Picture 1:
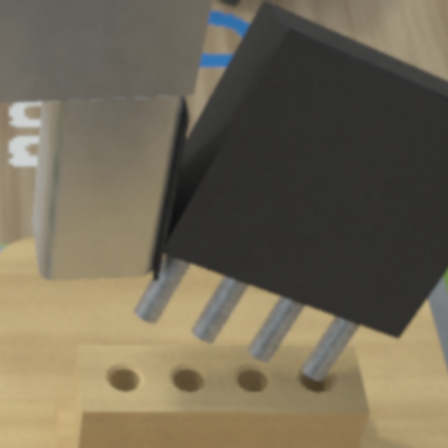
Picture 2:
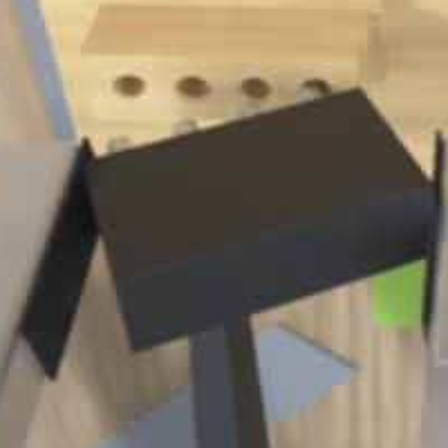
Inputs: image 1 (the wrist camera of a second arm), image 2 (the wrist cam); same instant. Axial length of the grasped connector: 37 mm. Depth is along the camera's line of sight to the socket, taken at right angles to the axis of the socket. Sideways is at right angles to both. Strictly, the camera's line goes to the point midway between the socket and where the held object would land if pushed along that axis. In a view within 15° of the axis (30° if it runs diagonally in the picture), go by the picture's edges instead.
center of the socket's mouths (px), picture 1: [221, 378]
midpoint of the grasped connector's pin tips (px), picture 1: [230, 345]
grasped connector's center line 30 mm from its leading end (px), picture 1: [368, 126]
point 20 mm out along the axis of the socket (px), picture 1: [248, 259]
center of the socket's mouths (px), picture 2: [224, 90]
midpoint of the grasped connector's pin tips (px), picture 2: [217, 121]
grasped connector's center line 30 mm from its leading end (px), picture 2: [272, 235]
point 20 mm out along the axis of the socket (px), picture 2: [192, 203]
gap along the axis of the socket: 6 mm
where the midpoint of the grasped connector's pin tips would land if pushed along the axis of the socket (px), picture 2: [226, 90]
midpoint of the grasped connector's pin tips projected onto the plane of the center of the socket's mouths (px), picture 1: [223, 377]

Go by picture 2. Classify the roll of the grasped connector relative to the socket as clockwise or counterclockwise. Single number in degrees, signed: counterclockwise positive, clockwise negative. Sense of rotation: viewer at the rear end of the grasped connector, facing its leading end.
3

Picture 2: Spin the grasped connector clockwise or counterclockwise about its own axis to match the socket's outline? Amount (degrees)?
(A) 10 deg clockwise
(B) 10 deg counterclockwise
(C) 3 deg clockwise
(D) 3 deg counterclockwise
C

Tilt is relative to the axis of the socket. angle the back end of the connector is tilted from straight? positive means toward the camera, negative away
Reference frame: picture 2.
+24°
